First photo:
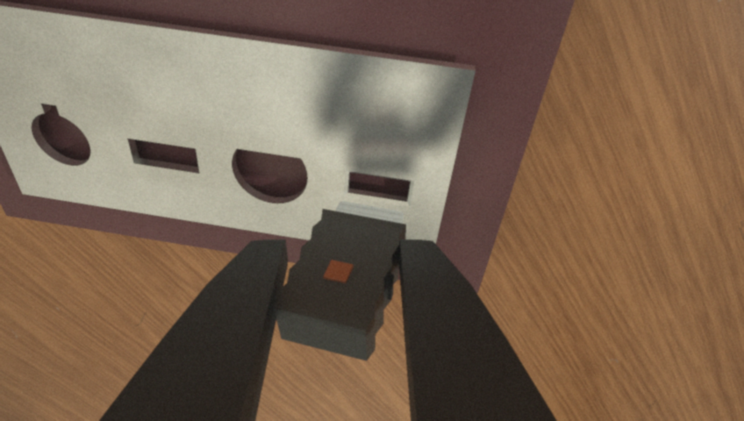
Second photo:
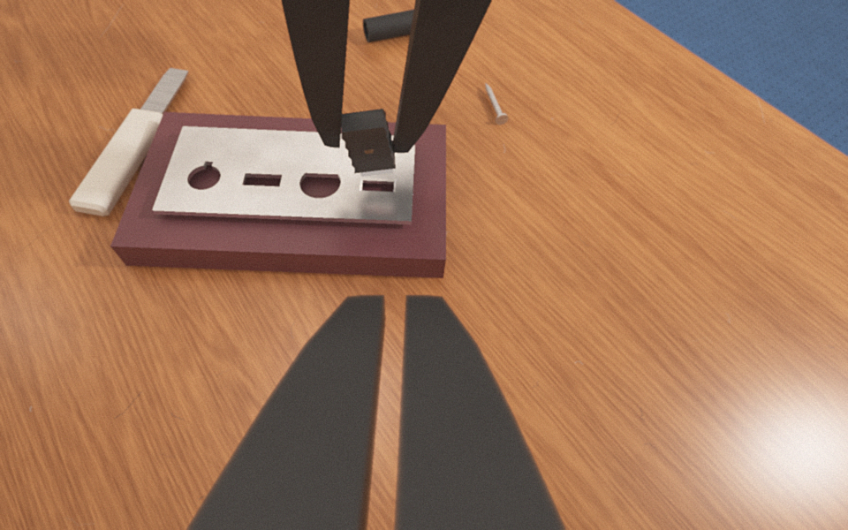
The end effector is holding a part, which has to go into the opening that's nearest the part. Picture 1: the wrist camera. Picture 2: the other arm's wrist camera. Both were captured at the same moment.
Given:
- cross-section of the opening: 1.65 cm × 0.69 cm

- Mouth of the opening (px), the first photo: [378, 189]
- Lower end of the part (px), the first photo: [372, 215]
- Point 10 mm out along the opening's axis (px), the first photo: [373, 211]
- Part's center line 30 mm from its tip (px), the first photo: [330, 311]
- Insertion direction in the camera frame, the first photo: [0.14, -0.61, 0.78]
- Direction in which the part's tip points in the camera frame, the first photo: [0.29, -0.65, 0.70]
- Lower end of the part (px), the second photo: [377, 169]
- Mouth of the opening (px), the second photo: [377, 184]
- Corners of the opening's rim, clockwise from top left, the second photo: [362, 179], [394, 180], [393, 190], [361, 189]
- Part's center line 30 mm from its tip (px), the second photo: [365, 129]
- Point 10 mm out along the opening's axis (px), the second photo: [377, 171]
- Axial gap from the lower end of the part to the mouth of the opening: 11.5 mm
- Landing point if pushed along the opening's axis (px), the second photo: [377, 184]
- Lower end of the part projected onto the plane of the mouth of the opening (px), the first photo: [378, 188]

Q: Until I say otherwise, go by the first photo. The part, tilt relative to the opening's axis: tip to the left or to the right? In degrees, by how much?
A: Right, 8 deg

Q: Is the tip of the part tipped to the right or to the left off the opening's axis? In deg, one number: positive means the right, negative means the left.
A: +8

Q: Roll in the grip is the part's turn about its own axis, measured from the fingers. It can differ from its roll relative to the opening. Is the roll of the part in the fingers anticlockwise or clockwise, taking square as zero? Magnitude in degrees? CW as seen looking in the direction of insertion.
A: Anticlockwise, 1 deg

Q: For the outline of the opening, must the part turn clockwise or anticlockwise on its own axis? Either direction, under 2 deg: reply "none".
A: Clockwise

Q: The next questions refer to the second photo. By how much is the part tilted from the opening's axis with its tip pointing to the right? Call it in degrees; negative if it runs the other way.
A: +9

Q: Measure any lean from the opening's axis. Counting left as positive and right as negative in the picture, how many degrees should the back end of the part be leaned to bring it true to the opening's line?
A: -9°
